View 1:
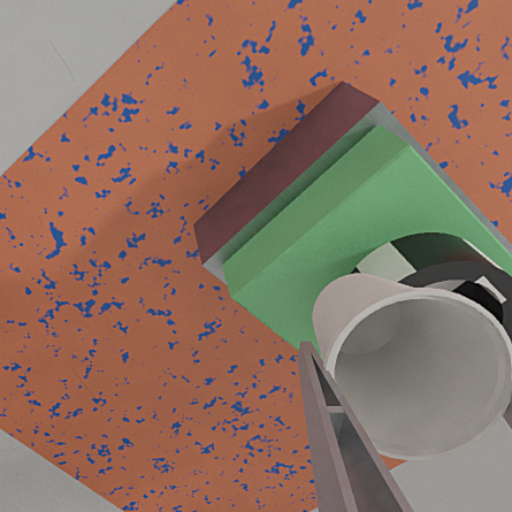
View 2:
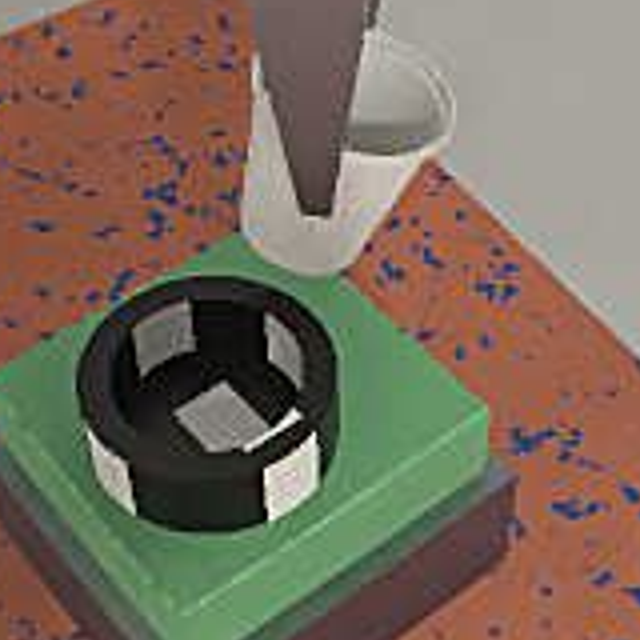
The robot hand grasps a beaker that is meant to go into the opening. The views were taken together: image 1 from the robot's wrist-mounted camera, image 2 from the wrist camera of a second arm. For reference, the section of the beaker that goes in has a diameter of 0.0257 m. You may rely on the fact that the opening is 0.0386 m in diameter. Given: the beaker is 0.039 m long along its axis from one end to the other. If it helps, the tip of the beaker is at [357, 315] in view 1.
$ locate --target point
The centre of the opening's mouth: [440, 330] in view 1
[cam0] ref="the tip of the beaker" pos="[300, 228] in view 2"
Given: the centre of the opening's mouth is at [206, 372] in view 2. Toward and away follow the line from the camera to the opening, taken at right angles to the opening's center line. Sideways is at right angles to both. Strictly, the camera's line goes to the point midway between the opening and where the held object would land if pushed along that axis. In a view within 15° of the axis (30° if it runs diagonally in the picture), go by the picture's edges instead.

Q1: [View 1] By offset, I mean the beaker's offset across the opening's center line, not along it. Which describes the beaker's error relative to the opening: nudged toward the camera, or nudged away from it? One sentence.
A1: It's nudged toward the camera.
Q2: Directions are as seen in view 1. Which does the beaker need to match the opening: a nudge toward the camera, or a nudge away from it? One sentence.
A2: It needs a nudge away from the camera.
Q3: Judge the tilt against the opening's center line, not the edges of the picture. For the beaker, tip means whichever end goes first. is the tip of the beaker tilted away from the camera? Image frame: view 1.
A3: yes
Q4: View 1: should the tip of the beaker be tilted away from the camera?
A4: no
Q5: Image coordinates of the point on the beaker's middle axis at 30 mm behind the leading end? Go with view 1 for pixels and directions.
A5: [400, 359]
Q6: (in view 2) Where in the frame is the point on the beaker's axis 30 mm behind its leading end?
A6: [341, 122]
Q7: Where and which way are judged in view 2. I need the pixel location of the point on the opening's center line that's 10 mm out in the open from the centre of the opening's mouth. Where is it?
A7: [202, 340]
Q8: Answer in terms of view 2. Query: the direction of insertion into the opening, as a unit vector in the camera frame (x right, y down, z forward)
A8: [0.02, 0.76, 0.65]
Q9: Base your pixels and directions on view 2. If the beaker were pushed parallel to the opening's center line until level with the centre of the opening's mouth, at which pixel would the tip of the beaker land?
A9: [302, 259]
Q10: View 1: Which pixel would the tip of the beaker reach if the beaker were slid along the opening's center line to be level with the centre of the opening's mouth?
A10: [345, 297]
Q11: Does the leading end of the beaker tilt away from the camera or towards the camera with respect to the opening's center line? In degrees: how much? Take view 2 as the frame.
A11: 0 degrees
